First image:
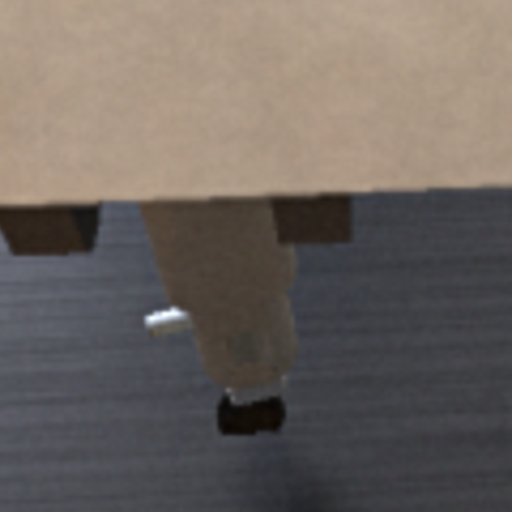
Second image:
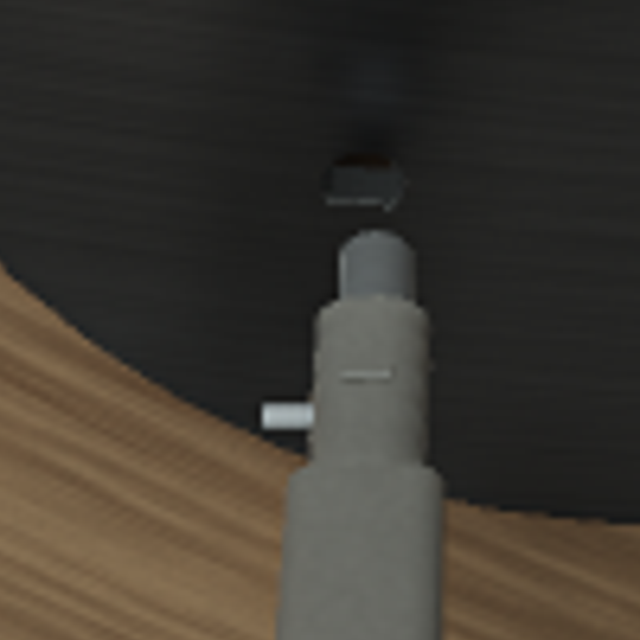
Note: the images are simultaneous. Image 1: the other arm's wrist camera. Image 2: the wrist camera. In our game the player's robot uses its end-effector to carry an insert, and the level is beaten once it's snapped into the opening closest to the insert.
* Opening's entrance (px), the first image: [250, 414]
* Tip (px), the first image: [257, 384]
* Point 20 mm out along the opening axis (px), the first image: [220, 263]
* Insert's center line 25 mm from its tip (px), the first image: [215, 212]
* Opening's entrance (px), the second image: [362, 183]
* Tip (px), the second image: [376, 255]
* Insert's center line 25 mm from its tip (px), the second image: [361, 606]
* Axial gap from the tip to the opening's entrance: 5.4 mm
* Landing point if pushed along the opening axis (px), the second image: [377, 194]
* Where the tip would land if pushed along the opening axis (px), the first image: [265, 422]
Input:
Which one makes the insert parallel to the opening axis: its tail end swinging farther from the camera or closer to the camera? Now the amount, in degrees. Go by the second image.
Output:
Closer, 4°
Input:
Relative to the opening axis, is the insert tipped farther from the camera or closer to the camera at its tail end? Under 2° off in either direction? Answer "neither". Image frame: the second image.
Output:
Farther
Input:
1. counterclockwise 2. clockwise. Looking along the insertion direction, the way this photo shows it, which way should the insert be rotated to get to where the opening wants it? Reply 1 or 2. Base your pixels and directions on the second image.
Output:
2
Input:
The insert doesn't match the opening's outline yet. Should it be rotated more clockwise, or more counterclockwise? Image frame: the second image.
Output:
It should be rotated more clockwise.
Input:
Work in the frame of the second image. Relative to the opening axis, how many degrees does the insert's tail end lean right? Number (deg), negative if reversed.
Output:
-1
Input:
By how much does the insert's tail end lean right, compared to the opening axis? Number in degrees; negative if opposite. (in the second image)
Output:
-1
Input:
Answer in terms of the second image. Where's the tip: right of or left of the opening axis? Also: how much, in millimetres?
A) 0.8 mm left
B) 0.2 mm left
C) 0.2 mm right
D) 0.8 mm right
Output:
D
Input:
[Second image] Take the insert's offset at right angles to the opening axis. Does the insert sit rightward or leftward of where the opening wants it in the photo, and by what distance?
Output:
Rightward, 0.8 mm
